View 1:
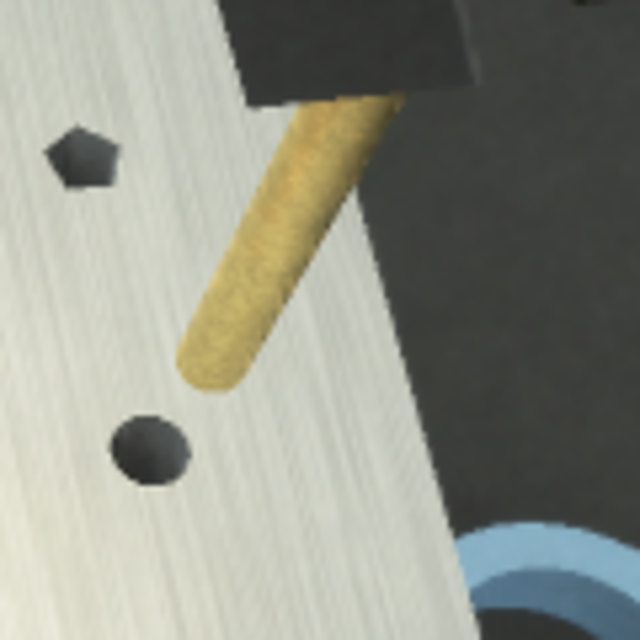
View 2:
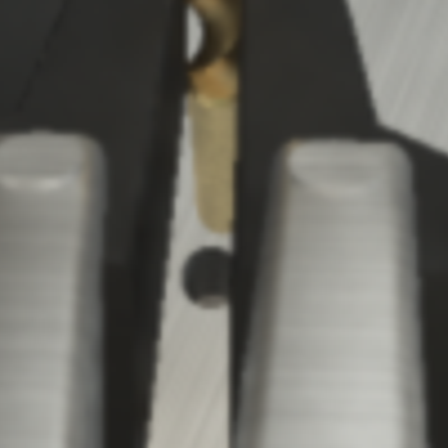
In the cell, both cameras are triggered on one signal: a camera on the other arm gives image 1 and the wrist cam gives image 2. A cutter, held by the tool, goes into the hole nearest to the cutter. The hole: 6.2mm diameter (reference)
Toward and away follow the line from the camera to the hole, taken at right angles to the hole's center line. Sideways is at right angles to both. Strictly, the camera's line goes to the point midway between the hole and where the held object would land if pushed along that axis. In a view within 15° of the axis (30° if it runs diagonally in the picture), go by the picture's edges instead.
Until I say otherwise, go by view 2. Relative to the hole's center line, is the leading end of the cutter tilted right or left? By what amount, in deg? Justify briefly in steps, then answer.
Leading end at [222, 208]
30 mm back along its center line: [217, 80]
If it were straight, that would be at [217, 81]
The difference has a component of 0.1 px right
At about 12.42 px/mm, that's 0.1 / 12.42 = 0.0 mm
Its back end leans asin(0.0 / 30) = 0° that way
So: 0 degrees
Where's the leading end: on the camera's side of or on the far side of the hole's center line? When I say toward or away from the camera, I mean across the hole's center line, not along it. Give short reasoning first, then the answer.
View 2: leading end at [222, 208], hole at [211, 277]
View 1: leading end at [209, 365], hole at [150, 450]
Let g be the gap along the axis, d the offset away from view 2's camera, and s the offset to the right in view 2
s ≈ 1.5 mm
In view 2 it looks 5.8 mm out along the axis: 0.28 g + 0.96 d - 0.01 s = 5.8
In view 1 it looks 6.7 mm out along the axis: 0.56 g - 0.37 d - 0.74 s = 6.7
Solving: g = 15.0 mm, d = 1.7 mm
So: far side
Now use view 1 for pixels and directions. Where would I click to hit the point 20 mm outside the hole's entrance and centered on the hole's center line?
[232, 292]
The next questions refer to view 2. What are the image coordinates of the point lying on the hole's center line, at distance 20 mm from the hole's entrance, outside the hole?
[206, 210]
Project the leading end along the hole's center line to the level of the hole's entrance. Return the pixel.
[224, 258]
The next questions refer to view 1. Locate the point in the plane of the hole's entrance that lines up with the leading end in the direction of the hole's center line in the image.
[150, 476]
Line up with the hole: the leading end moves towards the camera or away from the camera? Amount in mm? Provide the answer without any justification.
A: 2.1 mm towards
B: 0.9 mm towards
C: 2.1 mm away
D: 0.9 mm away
C
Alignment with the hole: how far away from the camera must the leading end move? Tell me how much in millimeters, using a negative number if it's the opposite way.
2.1
